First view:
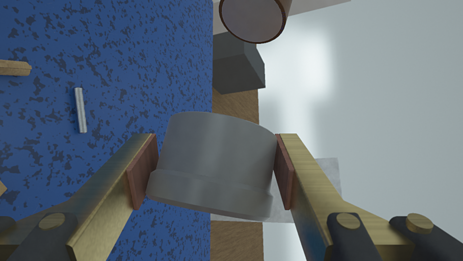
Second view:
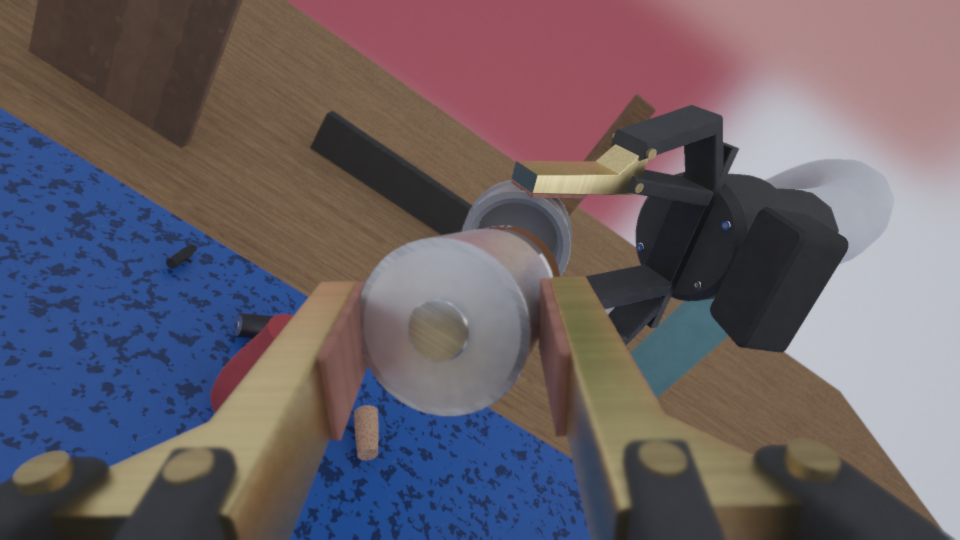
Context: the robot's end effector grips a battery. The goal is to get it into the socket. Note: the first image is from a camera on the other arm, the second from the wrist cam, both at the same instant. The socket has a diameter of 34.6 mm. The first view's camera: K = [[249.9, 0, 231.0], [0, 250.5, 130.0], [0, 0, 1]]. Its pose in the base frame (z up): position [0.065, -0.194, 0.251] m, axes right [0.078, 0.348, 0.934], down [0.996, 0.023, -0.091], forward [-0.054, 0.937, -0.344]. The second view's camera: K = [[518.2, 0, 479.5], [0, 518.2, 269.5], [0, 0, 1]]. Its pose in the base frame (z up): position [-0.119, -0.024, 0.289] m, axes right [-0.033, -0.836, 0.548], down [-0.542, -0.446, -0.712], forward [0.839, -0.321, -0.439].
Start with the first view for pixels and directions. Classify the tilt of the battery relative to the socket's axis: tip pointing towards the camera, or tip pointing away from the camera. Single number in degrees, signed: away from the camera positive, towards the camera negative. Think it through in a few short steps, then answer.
Tip at (251, 18)
10 mm back along its center line: (256, 4)
If it were straight, that would be at (254, 1)
The difference has a component of 2.2 px away from the camera
At about 1.56 px/mm, that's 2.2 / 1.56 = 1.4 mm
Its back end leans asin(1.4 / 10) = 8° that way, so its tip points towards the camera
=> -8

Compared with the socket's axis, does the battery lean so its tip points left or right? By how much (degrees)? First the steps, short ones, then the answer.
Tip at (251, 18)
10 mm back along its center line: (256, 4)
If it were straight, that would be at (254, 1)
The difference has a component of 2.3 px right
At about 2.04 px/mm, that's 2.3 / 2.04 = 1.1 mm
Its back end leans asin(1.1 / 10) = 6° that way, so its tip points left
=> Left, 6°

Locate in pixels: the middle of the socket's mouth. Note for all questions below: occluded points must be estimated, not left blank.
(223, 131)

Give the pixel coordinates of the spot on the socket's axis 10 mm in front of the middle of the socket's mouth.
(228, 109)

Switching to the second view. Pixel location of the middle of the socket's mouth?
(514, 246)

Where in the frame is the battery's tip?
(504, 281)

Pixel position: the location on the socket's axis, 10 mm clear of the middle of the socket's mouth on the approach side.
(513, 251)

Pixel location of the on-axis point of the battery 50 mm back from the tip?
(456, 316)

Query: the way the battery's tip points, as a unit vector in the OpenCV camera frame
[0.24, -0.12, 0.96]

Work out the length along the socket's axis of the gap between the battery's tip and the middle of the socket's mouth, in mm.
57.6 mm

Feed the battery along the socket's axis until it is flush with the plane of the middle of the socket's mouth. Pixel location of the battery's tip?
(514, 240)

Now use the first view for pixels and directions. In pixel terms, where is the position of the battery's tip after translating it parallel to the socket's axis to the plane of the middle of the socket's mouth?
(228, 132)

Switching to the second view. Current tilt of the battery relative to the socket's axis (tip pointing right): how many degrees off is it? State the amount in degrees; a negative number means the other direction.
7

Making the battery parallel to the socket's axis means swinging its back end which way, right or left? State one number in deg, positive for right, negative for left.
7
